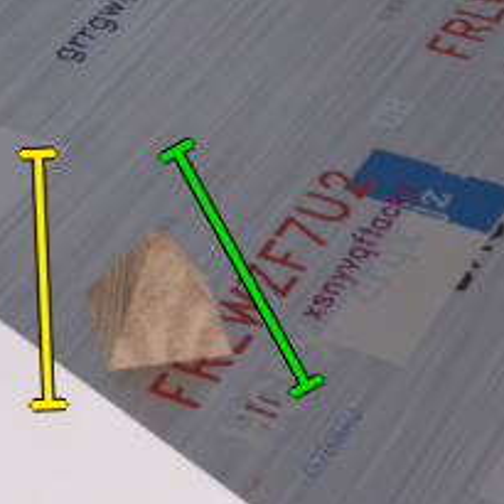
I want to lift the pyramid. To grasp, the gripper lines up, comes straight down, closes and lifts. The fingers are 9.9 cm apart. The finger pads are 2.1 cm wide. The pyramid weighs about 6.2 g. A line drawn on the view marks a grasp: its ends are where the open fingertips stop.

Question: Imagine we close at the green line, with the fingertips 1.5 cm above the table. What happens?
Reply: The fingers miss it, and close on air.
